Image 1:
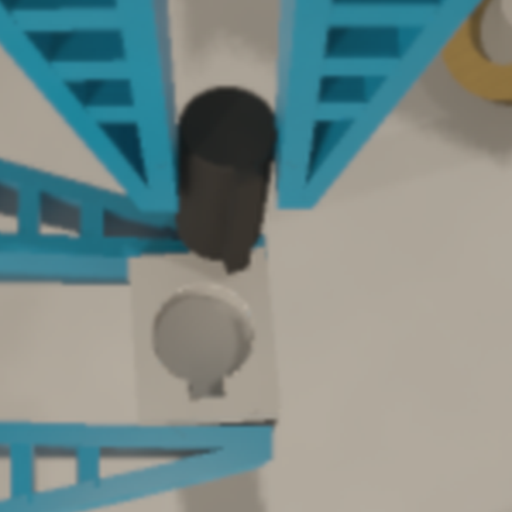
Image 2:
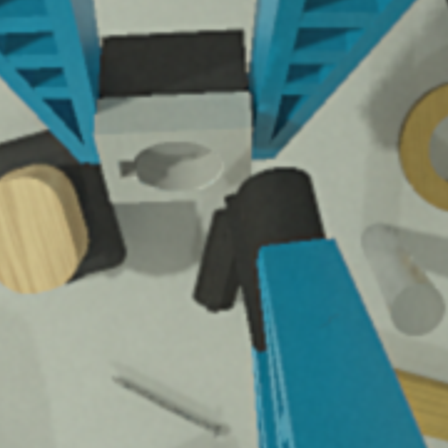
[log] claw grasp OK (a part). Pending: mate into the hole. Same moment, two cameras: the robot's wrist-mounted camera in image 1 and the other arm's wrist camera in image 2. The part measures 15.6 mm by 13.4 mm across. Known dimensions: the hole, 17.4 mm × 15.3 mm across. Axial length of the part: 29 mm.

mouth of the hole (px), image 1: (203, 333)
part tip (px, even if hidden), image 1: (219, 223)
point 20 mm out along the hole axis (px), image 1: (202, 299)
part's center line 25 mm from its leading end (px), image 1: (227, 139)
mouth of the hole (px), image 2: (176, 168)
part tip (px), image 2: (273, 185)
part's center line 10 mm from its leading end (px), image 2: (285, 236)
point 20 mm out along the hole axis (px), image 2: (177, 272)
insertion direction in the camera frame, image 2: [-0.01, -0.85, 0.53]
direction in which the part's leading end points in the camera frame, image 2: [-0.14, -0.86, 0.49]
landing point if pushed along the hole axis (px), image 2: (273, 176)
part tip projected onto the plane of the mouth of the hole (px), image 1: (219, 227)

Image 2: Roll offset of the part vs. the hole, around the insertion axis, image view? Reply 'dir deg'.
ccw 14

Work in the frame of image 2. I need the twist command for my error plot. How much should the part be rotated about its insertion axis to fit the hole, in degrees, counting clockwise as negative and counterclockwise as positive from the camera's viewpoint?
-14°

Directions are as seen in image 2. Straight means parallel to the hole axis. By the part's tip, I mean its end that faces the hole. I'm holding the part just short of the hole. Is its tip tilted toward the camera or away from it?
Toward the camera.

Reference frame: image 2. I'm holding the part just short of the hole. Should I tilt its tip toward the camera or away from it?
Away from the camera.

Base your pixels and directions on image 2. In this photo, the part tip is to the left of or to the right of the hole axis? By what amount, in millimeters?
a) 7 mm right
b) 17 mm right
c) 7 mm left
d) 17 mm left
b

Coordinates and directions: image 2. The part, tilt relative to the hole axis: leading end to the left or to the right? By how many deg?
left, 7 deg

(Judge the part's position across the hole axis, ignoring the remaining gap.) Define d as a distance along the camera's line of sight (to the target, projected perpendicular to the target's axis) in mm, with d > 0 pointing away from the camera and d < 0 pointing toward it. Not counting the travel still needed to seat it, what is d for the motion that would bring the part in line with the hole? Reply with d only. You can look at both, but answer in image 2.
-4

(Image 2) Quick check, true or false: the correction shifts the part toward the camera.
True

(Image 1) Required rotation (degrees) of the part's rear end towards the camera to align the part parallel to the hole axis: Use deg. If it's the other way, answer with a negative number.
+8

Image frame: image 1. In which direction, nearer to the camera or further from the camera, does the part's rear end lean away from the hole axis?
further
